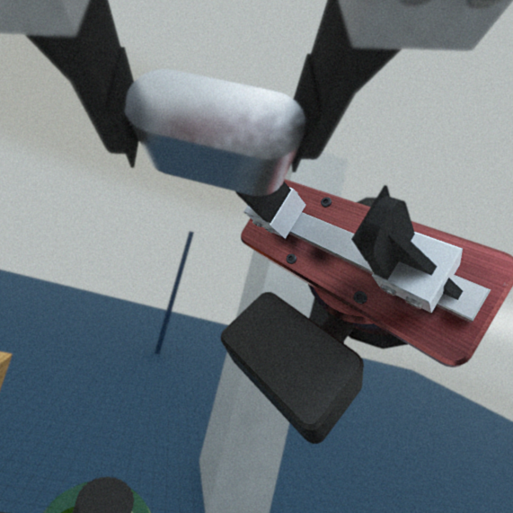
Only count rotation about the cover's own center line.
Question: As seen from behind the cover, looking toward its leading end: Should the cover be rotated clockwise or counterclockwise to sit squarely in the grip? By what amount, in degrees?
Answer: counterclockwise, 15°

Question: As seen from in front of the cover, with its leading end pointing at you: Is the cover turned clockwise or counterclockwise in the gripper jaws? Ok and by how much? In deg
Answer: counterclockwise, 15°

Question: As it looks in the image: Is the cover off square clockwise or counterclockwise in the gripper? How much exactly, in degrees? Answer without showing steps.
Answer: clockwise, 15°
